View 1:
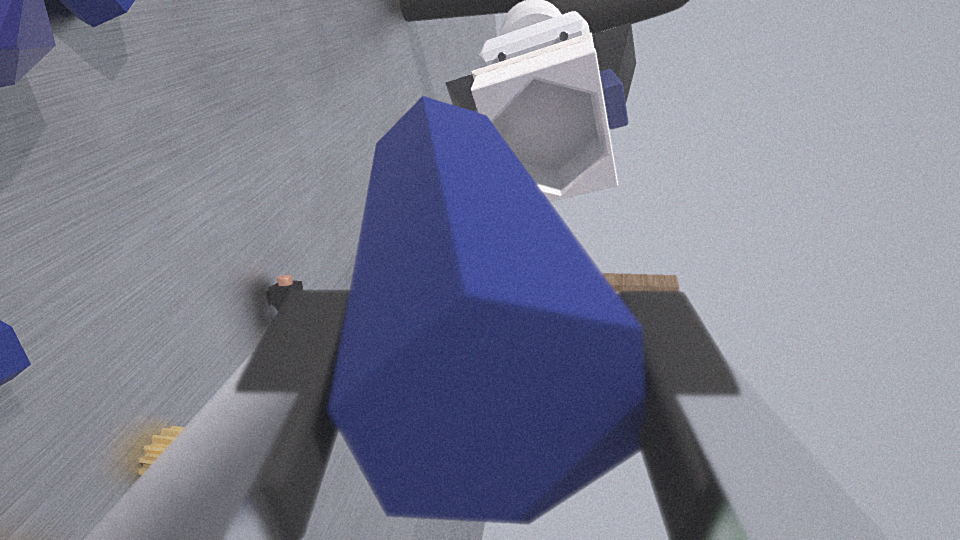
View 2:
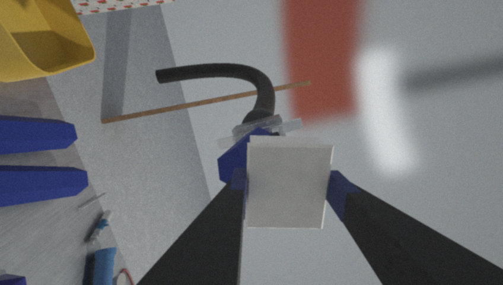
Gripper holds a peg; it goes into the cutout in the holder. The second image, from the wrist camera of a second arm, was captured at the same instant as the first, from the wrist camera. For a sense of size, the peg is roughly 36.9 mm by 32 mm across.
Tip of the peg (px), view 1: (439, 160)
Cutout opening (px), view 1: (547, 140)
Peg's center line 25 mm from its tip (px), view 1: (446, 191)
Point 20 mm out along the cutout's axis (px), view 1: (550, 161)
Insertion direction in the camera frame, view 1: [0.08, -0.56, 0.82]
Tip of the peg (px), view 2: (236, 170)
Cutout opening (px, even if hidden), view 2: (280, 170)
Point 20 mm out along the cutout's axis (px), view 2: (276, 160)
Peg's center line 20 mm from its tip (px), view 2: (243, 161)
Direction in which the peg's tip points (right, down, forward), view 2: [-0.22, 0.25, -0.94]
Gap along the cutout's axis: 30 mm
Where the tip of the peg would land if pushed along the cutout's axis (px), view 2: (233, 187)
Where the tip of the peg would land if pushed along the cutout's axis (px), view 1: (453, 128)
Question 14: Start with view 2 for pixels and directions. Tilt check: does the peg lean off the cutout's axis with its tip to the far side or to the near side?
Near side
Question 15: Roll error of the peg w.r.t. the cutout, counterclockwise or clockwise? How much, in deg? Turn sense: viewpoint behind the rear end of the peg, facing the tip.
6° clockwise
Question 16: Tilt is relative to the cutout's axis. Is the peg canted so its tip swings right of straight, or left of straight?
Left
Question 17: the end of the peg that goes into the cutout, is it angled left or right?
left
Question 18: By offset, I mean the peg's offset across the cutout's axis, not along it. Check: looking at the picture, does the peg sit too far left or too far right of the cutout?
Too far left
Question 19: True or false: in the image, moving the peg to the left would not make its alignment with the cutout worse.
False
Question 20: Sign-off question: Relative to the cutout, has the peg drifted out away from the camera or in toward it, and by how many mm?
Out away from the camera, 9 mm
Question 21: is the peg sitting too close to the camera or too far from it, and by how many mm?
too far from the camera, 9 mm
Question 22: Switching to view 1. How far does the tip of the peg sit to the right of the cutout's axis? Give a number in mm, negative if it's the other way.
-33
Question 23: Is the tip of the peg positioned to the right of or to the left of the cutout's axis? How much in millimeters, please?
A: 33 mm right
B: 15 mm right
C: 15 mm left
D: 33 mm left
D
